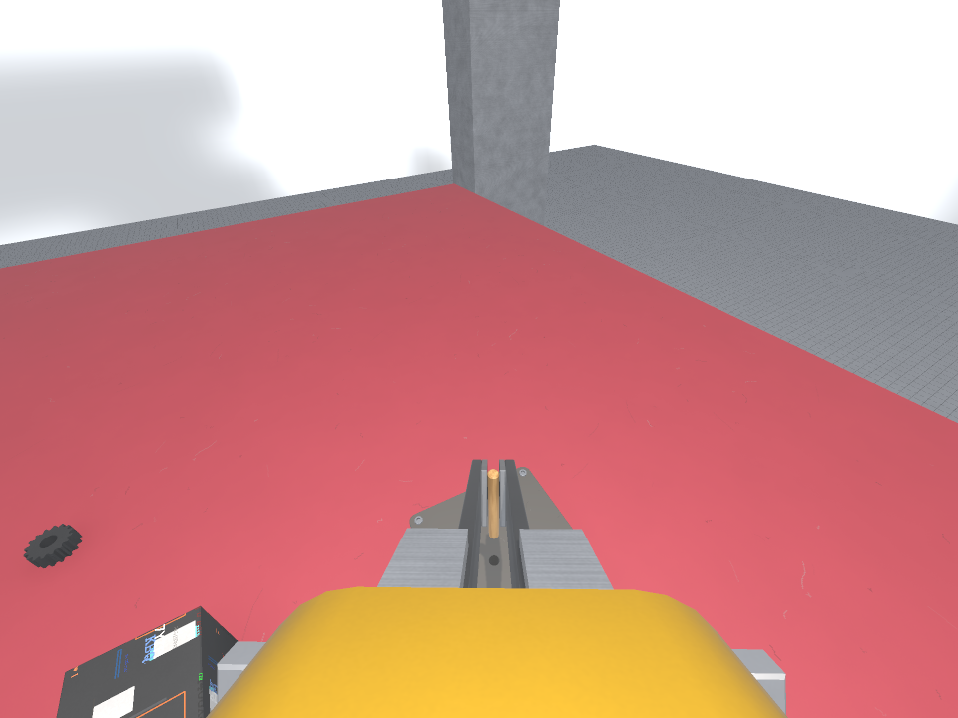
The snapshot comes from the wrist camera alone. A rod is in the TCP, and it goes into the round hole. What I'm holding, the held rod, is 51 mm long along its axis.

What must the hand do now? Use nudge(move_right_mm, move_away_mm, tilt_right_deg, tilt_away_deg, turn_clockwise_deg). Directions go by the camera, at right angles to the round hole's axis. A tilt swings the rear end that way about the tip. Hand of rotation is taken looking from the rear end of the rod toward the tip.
nudge(0.0, 0.1, 0, 0, 0)
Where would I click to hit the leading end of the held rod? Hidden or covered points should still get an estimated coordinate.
[493, 534]
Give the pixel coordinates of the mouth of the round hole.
[494, 560]
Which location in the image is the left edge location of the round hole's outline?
[488, 560]
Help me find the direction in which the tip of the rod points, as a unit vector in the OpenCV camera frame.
[0.03, 0.79, 0.62]
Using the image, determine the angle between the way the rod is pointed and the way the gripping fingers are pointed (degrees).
52 degrees
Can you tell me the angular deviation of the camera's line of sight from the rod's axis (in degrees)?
29 degrees
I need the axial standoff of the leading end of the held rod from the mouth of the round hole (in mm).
28 mm
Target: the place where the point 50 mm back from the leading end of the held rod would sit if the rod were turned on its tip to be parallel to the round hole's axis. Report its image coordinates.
[493, 473]
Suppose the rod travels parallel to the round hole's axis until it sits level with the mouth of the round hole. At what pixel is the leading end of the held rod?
[493, 560]
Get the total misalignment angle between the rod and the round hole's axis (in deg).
0 degrees
